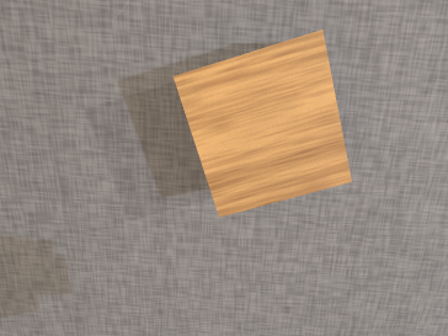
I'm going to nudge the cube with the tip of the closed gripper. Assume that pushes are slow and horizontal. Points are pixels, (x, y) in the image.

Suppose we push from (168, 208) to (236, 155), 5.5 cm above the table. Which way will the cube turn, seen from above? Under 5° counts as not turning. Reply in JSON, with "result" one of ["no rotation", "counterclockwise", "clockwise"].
{"result": "no rotation"}
